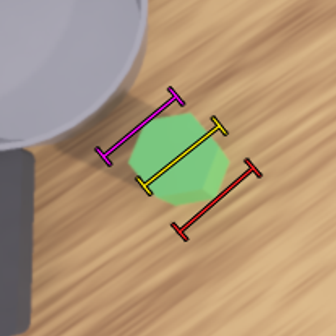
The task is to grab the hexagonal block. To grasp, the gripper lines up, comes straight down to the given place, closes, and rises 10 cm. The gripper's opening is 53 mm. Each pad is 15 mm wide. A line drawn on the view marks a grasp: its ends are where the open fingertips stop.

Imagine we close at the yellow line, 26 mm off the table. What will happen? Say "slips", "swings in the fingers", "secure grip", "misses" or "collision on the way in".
secure grip
